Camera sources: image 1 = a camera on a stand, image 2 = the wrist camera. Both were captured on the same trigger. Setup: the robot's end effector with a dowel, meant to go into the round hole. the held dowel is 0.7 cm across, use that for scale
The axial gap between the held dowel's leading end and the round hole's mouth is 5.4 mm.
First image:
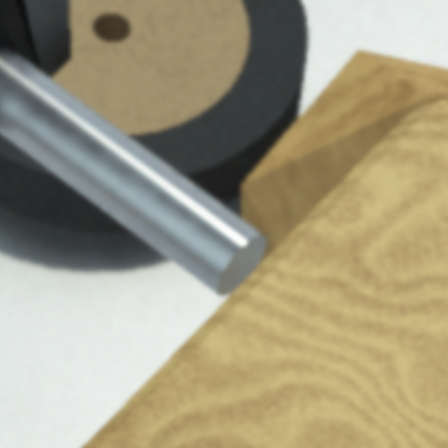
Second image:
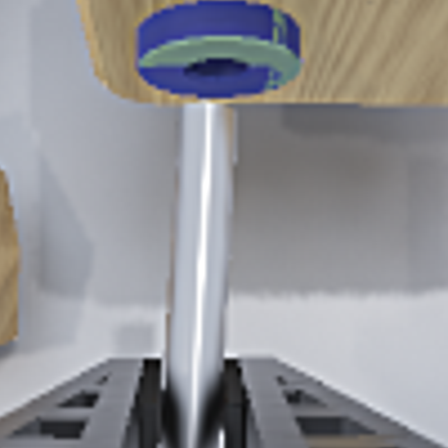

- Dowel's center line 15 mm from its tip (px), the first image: (121, 176)
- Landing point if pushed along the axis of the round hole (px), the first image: (288, 296)
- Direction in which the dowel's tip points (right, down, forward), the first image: [0.78, 0.55, -0.29]
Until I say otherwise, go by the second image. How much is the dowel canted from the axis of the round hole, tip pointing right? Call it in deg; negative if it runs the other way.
4
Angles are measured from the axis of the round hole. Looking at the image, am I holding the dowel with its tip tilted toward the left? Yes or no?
No
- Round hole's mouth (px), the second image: (219, 71)
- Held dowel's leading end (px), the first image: (241, 265)
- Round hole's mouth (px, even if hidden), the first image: (277, 308)
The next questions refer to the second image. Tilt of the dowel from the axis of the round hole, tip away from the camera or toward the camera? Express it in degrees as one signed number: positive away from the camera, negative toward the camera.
1
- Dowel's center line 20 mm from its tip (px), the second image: (199, 271)
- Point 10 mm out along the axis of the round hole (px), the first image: (192, 252)
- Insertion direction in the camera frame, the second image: [0.00, -0.99, 0.15]
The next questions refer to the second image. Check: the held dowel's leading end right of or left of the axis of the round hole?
Left
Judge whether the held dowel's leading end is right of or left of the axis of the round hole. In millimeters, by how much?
1.6 mm left
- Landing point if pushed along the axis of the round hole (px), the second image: (206, 70)
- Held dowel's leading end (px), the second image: (207, 111)
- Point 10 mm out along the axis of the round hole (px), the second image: (221, 147)
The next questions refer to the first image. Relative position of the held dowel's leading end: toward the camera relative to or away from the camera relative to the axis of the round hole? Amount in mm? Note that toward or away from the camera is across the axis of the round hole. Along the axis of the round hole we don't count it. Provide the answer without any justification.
0.6 mm away
